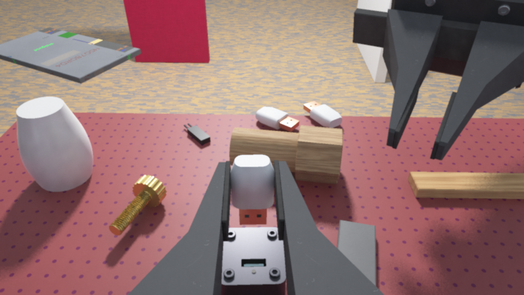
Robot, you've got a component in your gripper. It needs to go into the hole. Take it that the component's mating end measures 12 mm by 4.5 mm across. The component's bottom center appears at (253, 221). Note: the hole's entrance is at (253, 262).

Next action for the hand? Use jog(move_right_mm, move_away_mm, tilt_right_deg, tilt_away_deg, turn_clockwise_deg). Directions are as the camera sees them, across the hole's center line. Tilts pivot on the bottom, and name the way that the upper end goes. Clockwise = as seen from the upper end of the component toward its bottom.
jog(0.0, 0.0, 0, 0, 0)
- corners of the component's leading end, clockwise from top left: (239, 217), (266, 217), (266, 224), (239, 225)
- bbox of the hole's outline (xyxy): [241, 258, 266, 266]
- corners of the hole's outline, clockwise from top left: (241, 258), (266, 258), (266, 266), (241, 266)
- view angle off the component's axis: 43 deg
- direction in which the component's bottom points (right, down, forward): [0.00, 0.80, 0.59]
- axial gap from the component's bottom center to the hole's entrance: 29 mm
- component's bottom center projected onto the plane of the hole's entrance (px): (253, 262)
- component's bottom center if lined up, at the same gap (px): (253, 221)
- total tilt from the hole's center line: 0 deg
